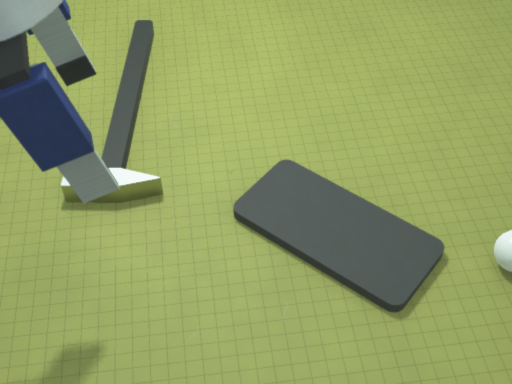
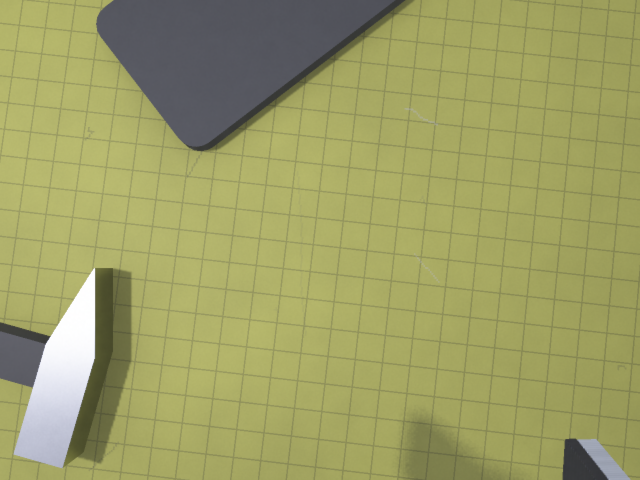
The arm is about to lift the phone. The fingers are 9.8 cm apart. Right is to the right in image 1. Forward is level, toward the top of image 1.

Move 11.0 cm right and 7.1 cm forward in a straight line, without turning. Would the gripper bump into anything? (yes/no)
no
